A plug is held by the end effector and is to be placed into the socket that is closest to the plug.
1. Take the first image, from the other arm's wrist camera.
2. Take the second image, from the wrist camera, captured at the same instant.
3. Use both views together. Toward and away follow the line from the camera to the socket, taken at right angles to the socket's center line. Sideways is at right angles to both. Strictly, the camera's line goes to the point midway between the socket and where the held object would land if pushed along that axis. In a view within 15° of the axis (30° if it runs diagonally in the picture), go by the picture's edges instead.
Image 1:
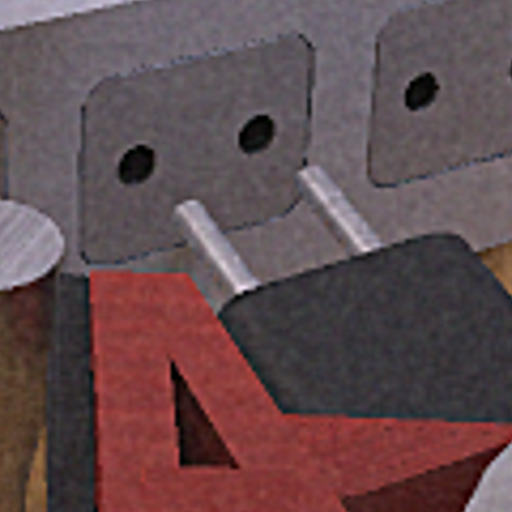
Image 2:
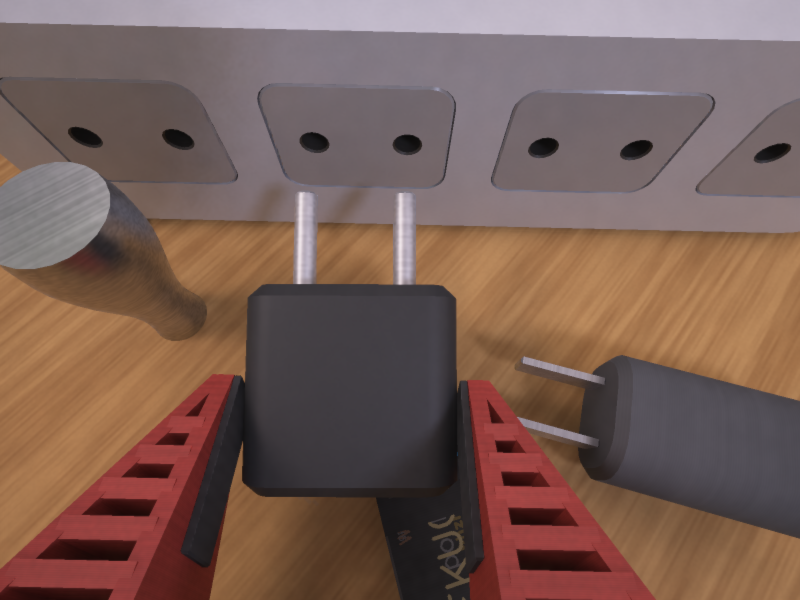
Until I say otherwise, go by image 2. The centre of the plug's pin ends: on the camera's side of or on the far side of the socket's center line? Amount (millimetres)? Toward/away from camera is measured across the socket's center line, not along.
Camera's side, 0.1 mm
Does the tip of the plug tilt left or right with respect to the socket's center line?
Left
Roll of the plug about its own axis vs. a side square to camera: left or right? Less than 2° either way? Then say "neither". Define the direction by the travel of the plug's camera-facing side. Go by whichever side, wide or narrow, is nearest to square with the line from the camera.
Left
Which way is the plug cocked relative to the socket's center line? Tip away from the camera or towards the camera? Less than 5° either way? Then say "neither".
Towards
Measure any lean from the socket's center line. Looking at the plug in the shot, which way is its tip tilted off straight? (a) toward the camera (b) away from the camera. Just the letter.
a
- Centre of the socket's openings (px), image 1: [197, 150]
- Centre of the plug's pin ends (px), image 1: [246, 191]
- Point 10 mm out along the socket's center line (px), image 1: [238, 184]
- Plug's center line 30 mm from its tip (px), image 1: [378, 366]
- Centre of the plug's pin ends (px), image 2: [355, 193]
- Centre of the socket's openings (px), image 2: [360, 144]
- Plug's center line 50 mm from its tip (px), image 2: [352, 458]
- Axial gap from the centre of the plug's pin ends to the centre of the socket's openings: 12.3 mm
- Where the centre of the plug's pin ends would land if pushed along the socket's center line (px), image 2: [359, 143]
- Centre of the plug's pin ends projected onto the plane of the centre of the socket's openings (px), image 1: [195, 149]
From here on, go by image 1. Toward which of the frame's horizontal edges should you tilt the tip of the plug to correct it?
Toward the bottom edge
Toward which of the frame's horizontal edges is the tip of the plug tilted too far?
Toward the top edge
